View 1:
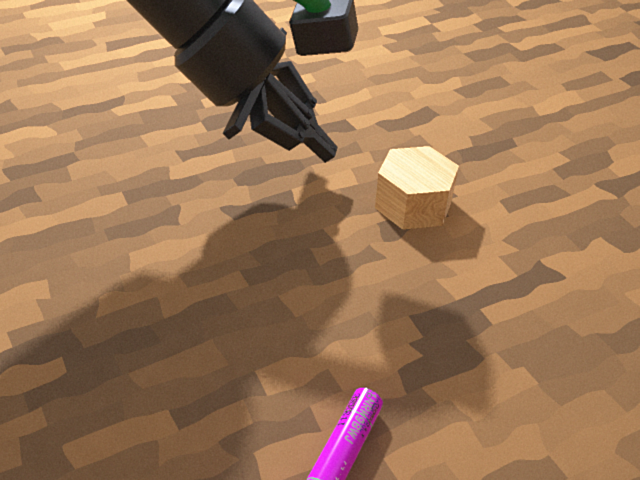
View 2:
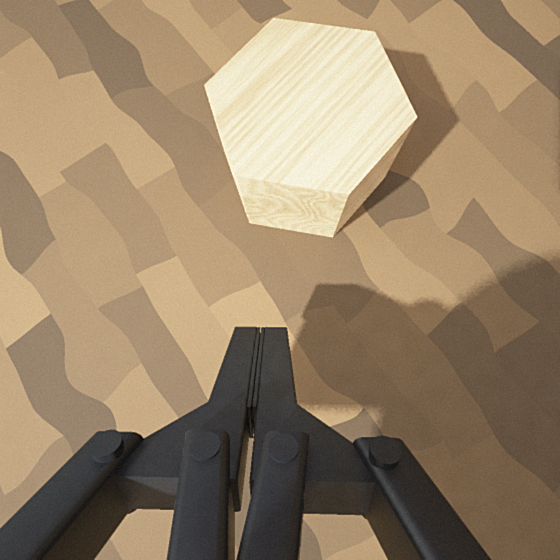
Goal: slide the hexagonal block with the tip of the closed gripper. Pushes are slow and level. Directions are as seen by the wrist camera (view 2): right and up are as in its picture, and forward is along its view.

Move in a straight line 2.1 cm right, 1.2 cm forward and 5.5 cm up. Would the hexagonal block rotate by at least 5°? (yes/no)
yes

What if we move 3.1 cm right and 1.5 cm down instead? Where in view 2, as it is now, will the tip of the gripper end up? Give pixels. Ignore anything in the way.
(391, 404)

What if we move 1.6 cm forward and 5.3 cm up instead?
(264, 143)
